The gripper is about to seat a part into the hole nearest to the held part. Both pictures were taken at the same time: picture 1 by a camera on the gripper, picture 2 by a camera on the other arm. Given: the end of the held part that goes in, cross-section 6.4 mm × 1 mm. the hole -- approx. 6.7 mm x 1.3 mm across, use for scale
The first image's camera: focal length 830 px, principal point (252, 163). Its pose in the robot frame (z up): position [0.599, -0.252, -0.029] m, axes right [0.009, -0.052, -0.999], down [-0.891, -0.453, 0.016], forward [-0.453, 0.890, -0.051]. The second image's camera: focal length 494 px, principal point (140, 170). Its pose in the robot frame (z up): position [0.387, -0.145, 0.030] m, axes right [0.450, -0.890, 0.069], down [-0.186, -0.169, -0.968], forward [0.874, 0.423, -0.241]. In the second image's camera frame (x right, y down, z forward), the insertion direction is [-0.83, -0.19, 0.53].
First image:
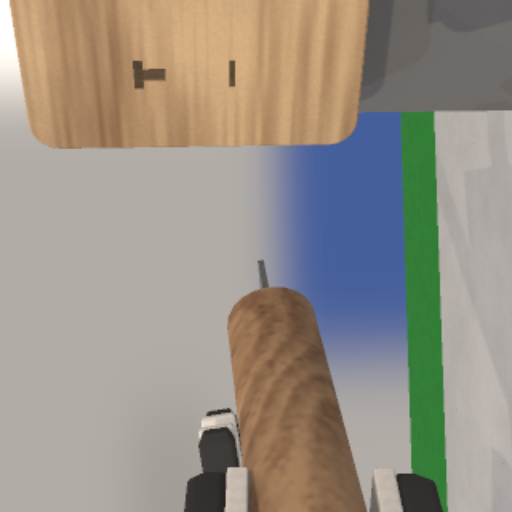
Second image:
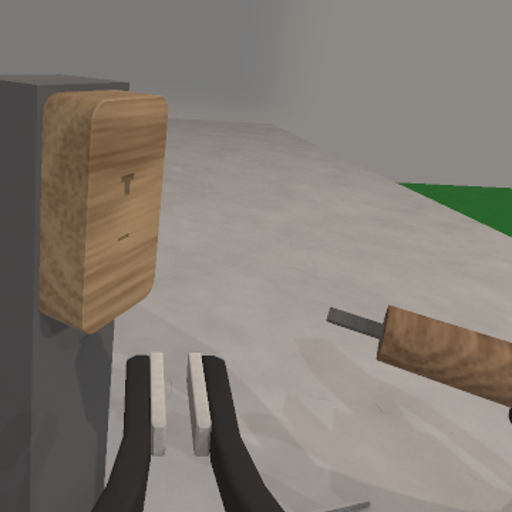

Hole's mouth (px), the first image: (232, 74)
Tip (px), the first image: (261, 275)
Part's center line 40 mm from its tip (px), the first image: (298, 470)
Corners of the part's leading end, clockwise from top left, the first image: (257, 259), (263, 259), (266, 291), (260, 291)
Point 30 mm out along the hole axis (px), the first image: (236, 144)
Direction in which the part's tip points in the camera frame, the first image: [-0.10, -0.47, 0.88]
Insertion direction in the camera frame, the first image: [-0.05, -0.56, 0.83]
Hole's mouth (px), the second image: (123, 237)
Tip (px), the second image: (328, 313)
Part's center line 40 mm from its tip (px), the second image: (502, 371)
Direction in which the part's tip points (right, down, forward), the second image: [-0.88, -0.22, 0.43]
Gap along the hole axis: 69.3 mm
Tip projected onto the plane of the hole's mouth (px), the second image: (123, 245)
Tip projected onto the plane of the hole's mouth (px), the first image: (243, 74)

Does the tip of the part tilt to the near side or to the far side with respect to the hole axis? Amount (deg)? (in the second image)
Near side, 7 degrees

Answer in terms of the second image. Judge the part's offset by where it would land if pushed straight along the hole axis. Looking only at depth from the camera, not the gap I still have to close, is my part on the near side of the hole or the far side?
It's on the far side.

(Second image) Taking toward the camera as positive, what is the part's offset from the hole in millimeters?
-1.0 mm

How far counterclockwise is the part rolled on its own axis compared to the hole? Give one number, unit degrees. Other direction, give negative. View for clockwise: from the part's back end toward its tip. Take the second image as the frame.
5

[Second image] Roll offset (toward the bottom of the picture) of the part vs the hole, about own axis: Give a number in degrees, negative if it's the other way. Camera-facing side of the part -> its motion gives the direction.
5

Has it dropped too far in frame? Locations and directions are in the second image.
Yes

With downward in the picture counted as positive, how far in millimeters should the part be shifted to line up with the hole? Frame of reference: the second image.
-2.5 mm

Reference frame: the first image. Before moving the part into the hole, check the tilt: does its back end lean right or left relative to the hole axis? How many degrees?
Right, 3 degrees
